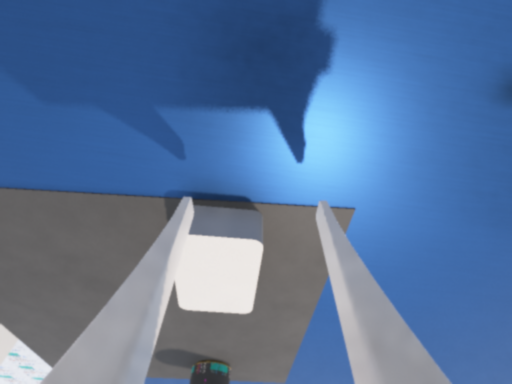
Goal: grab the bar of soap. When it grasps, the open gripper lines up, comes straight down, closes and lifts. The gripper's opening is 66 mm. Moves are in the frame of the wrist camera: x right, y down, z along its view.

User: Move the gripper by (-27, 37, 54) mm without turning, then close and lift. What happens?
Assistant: It's held firmly, and lifts cleanly.
